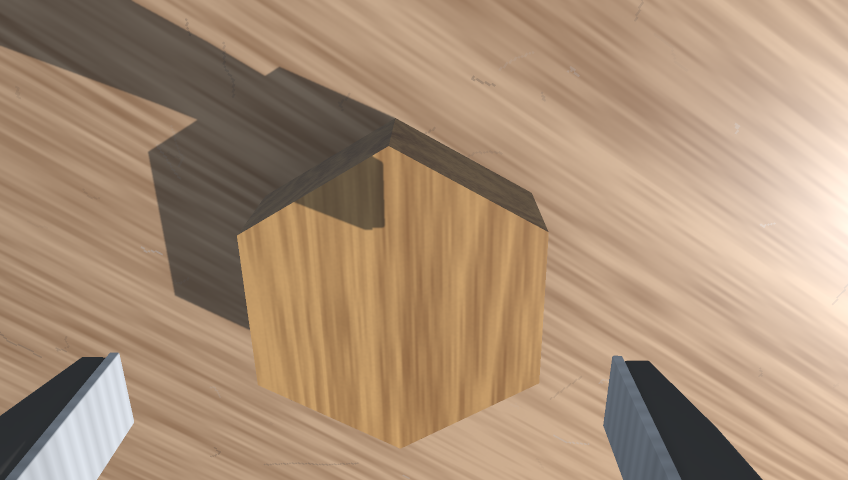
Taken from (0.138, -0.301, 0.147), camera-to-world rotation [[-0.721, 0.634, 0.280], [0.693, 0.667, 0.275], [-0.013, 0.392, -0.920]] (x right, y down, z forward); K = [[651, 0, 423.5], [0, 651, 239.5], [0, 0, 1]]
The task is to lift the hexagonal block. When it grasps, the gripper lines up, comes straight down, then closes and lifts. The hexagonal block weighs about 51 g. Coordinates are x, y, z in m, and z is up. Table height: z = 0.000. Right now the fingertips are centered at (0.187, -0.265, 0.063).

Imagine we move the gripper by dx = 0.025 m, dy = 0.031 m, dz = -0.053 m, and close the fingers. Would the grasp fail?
Yes

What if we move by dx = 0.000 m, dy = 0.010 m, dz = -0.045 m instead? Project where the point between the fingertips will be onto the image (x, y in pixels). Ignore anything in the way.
(417, 294)

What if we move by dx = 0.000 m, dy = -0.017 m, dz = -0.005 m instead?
(288, 301)
